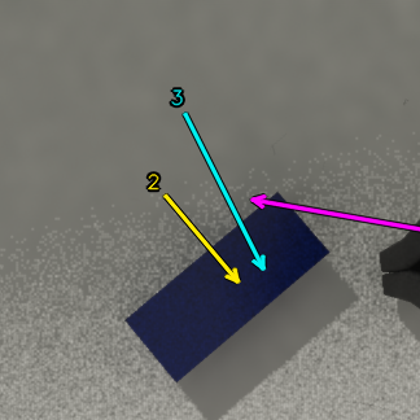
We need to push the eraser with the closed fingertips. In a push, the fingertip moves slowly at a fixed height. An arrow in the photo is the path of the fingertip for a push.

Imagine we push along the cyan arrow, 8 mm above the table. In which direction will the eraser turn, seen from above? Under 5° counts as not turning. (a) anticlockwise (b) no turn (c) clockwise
c

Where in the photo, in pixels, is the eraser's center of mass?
[226, 286]

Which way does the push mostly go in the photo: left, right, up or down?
down

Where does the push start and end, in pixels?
From [185, 114] to [263, 268]
